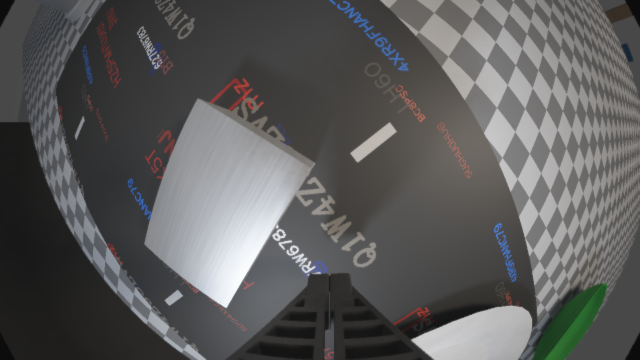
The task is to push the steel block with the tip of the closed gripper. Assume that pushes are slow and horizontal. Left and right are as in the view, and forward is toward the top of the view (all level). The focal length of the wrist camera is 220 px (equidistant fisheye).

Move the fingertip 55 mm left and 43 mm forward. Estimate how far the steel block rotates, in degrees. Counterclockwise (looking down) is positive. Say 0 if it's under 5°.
15

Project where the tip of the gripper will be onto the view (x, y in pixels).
(215, 195)

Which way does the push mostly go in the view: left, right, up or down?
left

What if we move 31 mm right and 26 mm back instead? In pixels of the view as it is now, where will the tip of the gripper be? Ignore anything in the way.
(383, 317)

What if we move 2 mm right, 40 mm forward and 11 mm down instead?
(335, 199)
